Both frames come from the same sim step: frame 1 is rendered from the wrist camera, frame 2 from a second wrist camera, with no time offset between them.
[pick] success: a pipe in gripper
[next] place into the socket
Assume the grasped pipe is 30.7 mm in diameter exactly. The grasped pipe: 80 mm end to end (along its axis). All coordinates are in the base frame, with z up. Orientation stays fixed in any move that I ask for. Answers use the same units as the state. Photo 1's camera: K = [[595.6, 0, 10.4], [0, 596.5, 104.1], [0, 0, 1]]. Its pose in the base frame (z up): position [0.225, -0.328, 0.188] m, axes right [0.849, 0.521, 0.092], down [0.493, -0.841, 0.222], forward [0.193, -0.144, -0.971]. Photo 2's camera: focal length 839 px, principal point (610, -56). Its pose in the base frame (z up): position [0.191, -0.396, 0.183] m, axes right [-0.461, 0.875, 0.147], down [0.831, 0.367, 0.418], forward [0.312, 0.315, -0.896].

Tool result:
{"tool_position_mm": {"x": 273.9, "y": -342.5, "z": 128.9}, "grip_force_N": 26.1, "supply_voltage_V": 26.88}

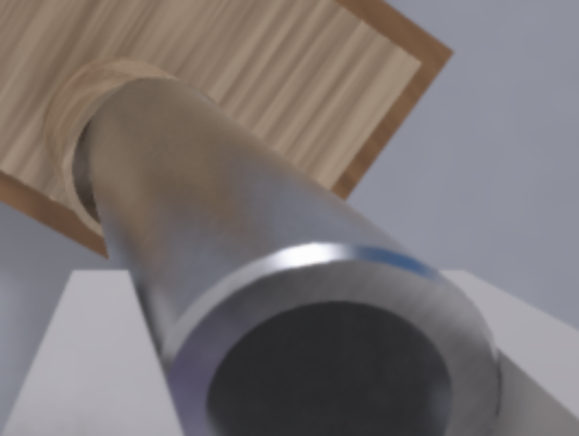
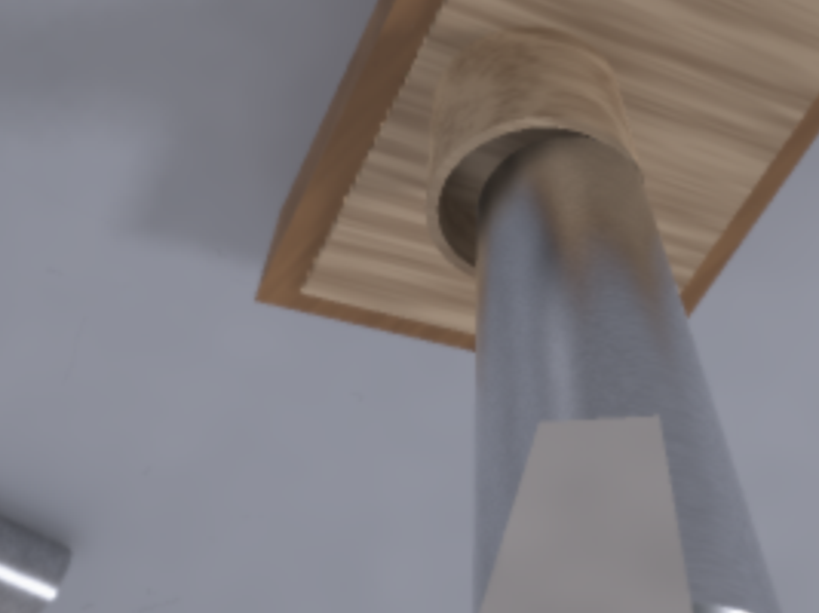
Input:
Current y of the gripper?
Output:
-342.5 mm
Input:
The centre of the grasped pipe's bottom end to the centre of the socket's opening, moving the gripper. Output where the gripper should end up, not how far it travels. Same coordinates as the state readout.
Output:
{"x": 276.3, "y": -346.3, "z": 126.7}
